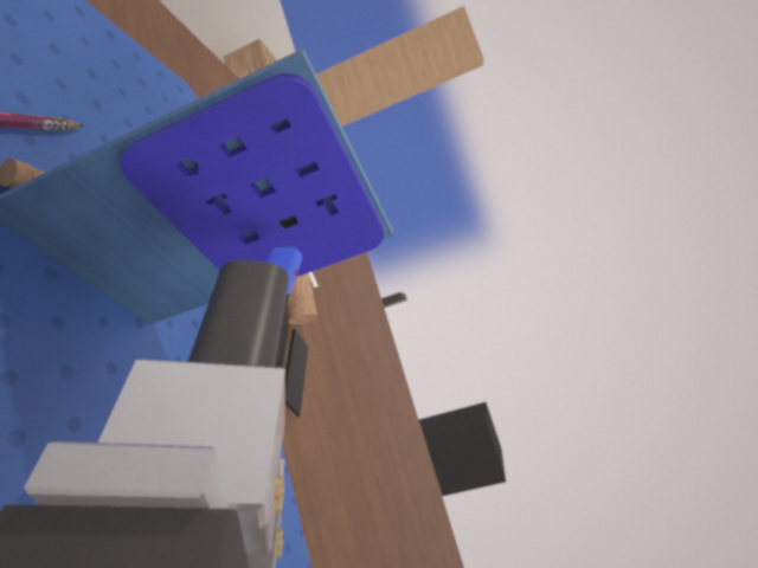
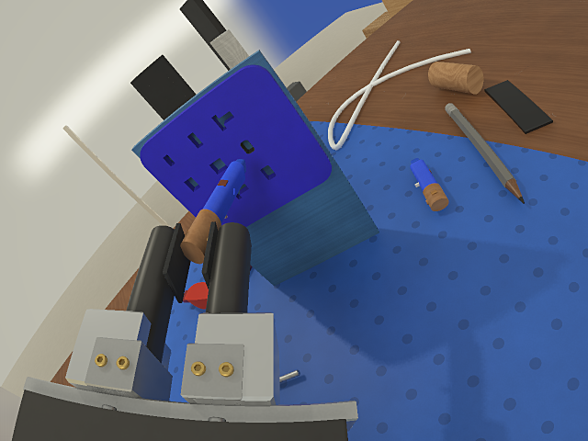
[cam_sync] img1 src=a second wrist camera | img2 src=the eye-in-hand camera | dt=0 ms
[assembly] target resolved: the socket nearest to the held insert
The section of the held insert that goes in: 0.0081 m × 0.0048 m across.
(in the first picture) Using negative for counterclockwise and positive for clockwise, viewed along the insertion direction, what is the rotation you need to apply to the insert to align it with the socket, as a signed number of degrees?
-30°

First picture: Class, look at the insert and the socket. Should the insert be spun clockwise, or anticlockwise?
anticlockwise

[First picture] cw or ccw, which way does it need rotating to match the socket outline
ccw

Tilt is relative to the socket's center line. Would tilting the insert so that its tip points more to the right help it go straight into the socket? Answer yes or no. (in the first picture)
no

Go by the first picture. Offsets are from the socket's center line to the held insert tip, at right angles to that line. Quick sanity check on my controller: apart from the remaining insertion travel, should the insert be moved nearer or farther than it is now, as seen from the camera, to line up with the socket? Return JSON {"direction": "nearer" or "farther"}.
{"direction": "farther"}

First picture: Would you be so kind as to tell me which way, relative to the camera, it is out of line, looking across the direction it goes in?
Toward the camera

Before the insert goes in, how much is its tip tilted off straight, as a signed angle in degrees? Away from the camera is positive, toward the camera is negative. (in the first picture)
+20°

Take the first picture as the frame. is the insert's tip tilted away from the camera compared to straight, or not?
yes

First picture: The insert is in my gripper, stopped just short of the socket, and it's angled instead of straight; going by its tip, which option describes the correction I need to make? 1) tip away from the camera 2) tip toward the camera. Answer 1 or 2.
2
